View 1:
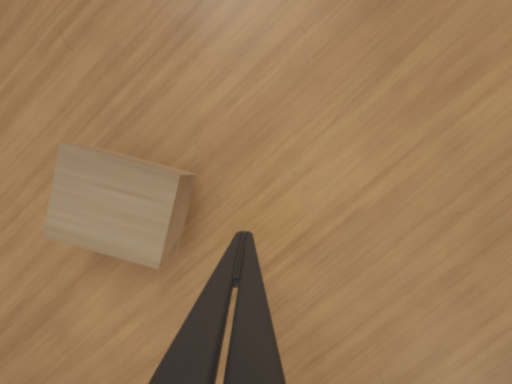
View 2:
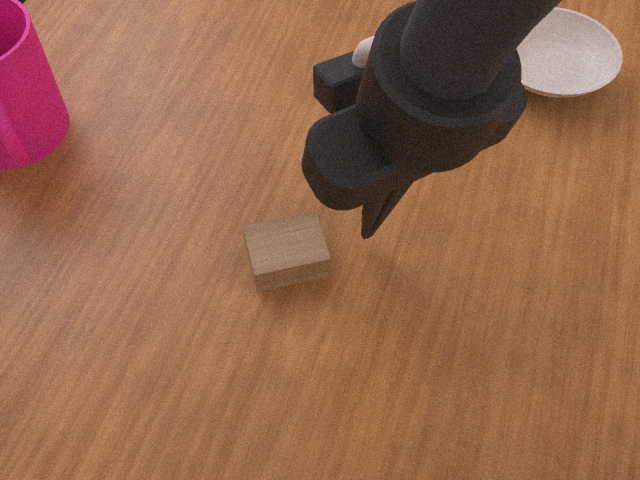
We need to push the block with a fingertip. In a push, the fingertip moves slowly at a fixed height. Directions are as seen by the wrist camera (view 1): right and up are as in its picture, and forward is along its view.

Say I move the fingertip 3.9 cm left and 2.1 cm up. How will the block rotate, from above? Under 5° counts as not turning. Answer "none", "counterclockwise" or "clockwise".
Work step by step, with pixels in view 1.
The push goes from (244, 234) to (163, 190).
In view 1, it goes mostly left.
The center of mass is at (125, 203).
The push's line passes above the center of mass.
Pushing left, above the center of mass, turns it counterclockwise.
Answer: counterclockwise
